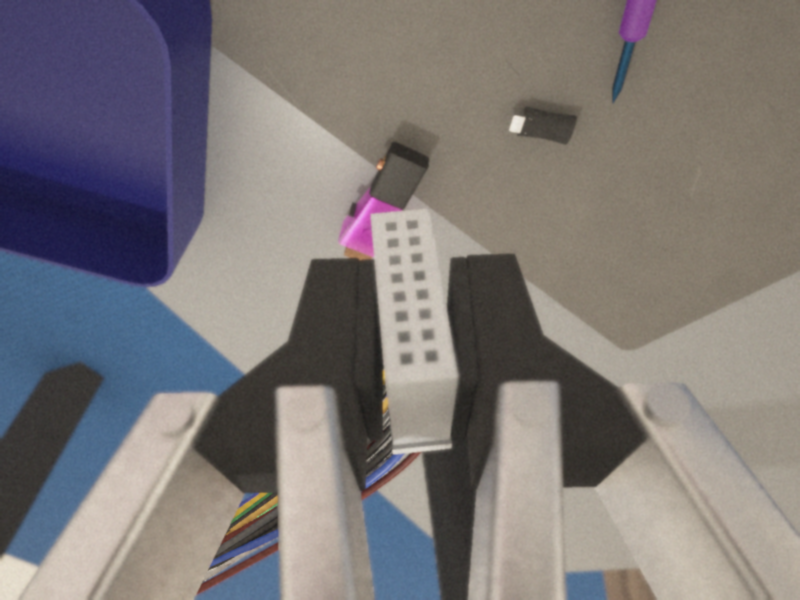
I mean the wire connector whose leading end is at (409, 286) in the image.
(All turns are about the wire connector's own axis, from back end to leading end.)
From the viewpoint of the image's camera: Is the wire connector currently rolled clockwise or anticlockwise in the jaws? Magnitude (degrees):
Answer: 5 degrees anticlockwise

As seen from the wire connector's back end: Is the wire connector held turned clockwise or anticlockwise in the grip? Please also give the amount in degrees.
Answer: 5 degrees clockwise
